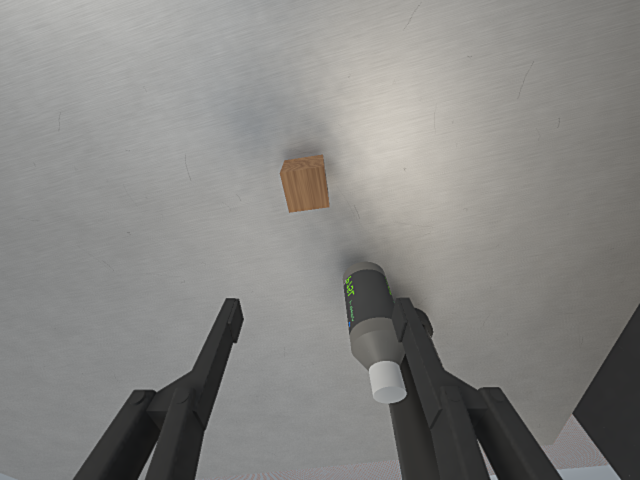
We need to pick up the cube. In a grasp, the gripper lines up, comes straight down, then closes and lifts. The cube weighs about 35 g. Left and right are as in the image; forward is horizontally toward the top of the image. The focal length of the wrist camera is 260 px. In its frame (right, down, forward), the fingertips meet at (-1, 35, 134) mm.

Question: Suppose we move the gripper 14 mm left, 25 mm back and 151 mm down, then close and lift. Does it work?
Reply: No.

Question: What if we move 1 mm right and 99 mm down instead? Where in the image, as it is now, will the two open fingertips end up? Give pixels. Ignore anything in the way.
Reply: (271, 217) and (365, 217)

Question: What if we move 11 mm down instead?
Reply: (247, 293) and (388, 292)

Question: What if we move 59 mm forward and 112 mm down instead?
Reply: (265, 139) and (369, 139)

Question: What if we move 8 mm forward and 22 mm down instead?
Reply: (248, 269) and (386, 269)
